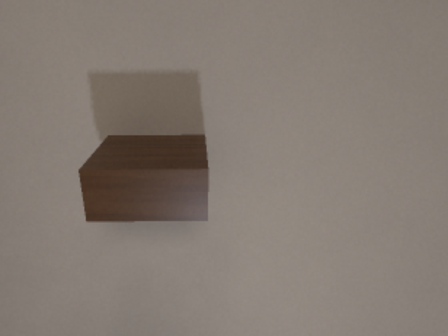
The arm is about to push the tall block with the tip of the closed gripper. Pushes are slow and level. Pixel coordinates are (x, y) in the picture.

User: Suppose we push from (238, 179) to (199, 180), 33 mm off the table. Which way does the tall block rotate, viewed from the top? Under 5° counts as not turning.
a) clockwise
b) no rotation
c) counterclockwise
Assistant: b
